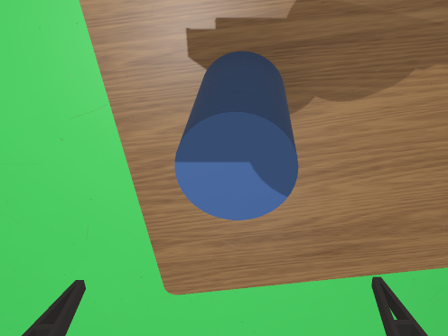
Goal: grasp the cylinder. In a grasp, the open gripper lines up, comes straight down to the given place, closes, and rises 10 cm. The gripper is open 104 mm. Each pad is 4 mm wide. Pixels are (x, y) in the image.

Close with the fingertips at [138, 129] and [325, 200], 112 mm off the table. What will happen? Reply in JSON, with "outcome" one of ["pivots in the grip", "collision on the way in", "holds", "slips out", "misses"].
{"outcome": "holds"}
